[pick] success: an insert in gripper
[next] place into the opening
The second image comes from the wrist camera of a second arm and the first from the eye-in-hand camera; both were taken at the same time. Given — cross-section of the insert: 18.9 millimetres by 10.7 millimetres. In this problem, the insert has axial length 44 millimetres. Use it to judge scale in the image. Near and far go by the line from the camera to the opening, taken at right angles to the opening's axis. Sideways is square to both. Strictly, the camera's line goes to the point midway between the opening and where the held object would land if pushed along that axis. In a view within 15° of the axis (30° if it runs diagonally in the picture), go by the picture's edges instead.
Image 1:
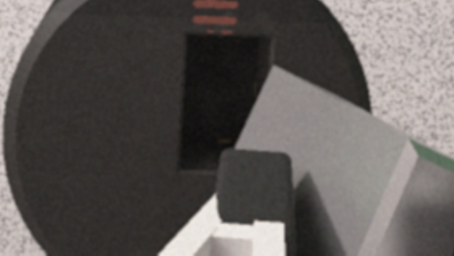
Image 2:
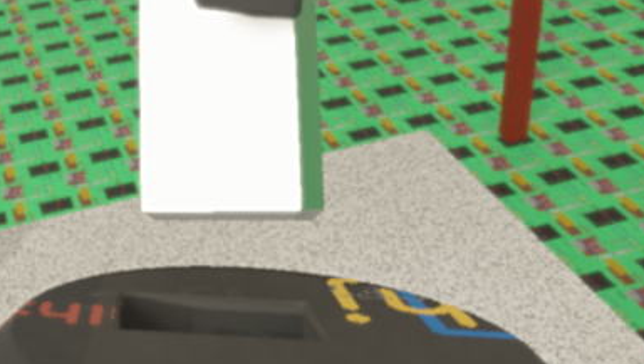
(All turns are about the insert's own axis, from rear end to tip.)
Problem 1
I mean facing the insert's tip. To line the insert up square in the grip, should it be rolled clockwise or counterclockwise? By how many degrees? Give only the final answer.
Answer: 23 deg clockwise
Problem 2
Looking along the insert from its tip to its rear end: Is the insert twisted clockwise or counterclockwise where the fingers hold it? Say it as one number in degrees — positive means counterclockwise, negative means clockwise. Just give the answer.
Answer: 23
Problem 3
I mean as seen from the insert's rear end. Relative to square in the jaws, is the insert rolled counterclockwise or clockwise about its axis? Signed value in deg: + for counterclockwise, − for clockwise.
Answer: -23
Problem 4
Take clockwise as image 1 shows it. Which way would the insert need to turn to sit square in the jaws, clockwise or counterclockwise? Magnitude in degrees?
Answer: 23 deg counterclockwise
